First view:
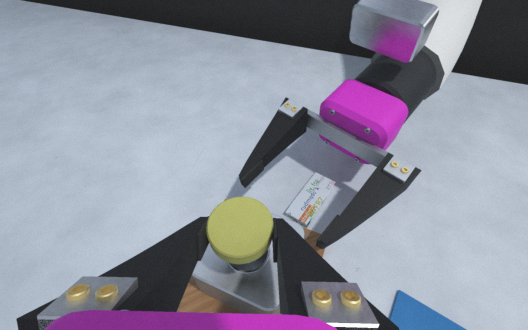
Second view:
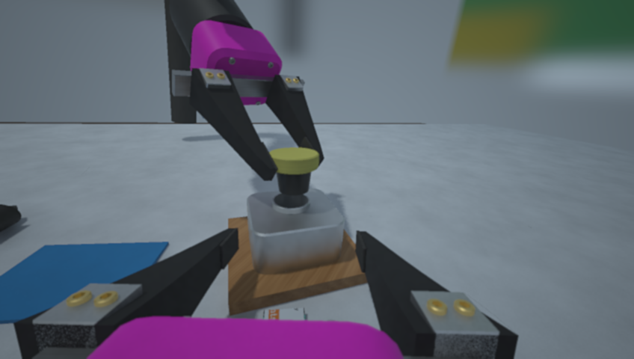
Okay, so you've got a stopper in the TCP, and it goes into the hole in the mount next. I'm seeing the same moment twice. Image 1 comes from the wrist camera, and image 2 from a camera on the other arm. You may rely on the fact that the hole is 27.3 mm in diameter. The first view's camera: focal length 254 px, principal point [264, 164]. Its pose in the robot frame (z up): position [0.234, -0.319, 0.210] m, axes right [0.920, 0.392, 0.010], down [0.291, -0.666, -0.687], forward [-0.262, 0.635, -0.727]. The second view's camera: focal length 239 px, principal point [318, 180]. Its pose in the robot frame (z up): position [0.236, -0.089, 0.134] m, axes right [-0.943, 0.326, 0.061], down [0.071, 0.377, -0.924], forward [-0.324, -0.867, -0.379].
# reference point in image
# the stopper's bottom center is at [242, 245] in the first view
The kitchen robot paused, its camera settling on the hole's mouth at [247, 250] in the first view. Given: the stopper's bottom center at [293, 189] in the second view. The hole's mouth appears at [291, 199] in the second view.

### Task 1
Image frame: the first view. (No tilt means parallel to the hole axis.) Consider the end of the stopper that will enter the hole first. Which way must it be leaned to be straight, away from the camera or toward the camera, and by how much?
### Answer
Toward the camera, 2.9°
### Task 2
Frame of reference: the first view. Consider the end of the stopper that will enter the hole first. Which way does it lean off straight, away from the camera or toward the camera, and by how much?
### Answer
Away from the camera, 2.9°
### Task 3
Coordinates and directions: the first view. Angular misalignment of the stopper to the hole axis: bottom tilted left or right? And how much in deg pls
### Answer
0.7° right
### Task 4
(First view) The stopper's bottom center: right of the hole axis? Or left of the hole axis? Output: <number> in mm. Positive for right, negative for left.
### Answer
-3
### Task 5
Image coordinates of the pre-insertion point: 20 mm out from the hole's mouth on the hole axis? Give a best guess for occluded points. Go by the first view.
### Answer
[246, 235]
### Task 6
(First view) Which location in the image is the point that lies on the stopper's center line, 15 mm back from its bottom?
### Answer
[241, 235]
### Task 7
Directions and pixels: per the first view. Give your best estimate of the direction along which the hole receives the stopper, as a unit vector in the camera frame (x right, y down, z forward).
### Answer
[-0.01, 0.69, 0.73]
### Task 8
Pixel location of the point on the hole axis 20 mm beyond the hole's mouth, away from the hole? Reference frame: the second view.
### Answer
[291, 175]
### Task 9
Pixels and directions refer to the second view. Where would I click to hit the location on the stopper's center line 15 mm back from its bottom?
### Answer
[293, 171]
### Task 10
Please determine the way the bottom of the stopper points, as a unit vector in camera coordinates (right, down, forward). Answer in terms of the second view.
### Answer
[-0.03, 0.94, 0.34]
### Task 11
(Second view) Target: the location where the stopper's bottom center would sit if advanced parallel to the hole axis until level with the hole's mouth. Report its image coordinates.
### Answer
[293, 198]
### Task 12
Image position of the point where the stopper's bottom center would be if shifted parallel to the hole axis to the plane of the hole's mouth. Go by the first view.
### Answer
[243, 250]
